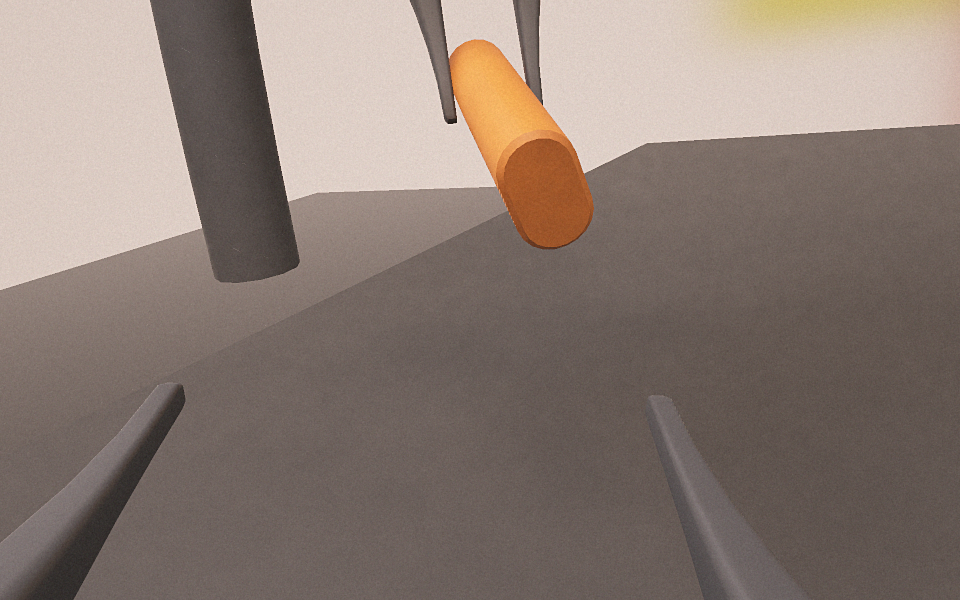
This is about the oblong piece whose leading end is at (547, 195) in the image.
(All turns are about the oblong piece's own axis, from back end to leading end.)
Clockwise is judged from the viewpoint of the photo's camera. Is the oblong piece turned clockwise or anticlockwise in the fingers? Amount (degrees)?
17° anticlockwise
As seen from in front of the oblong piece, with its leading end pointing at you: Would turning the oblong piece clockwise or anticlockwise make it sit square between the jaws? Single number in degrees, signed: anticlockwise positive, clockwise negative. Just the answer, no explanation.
-17
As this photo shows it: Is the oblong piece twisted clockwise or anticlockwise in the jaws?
anticlockwise
